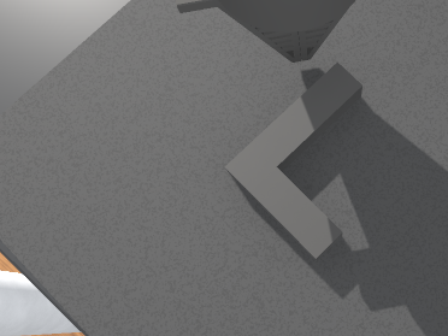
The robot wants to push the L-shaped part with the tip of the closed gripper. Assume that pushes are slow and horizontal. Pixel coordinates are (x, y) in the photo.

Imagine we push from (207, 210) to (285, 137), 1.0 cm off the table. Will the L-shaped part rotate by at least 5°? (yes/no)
yes
